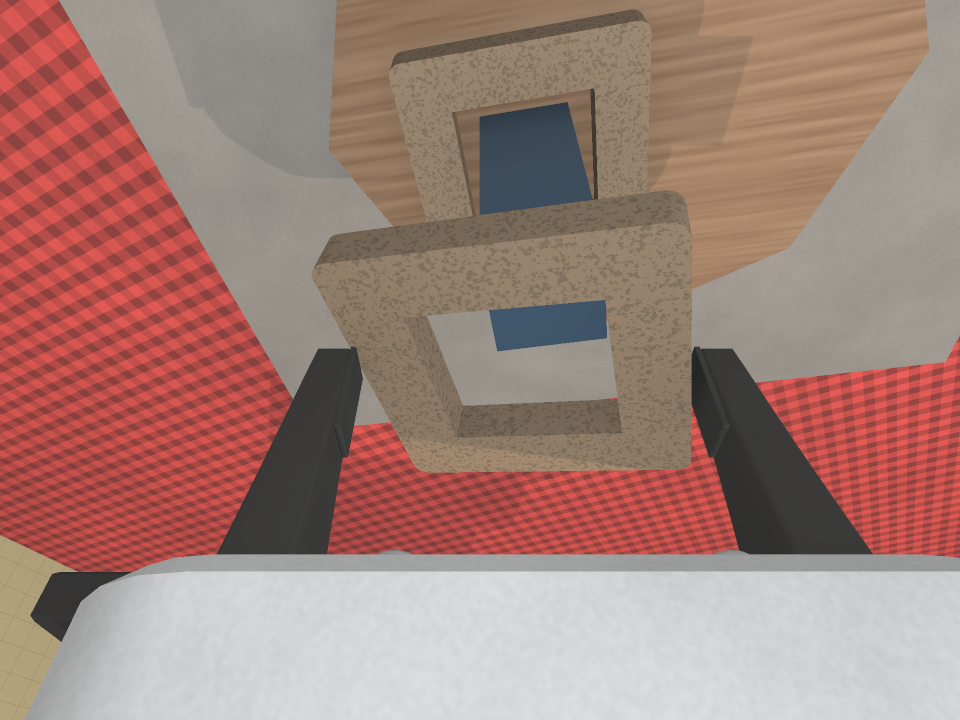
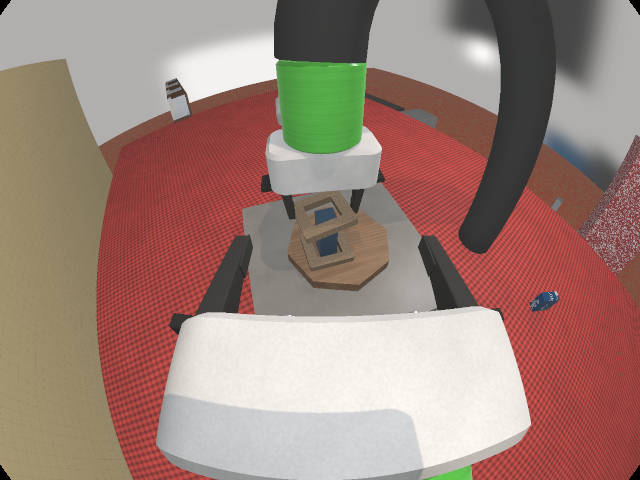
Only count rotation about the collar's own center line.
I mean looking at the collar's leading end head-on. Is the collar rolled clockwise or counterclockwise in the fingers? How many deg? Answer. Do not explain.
14° clockwise
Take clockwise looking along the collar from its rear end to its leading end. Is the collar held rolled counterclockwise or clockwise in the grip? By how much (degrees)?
14° counterclockwise
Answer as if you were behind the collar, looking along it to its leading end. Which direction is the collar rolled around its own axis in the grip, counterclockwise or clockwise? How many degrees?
14° counterclockwise
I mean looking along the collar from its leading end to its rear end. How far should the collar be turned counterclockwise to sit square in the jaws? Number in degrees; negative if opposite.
14
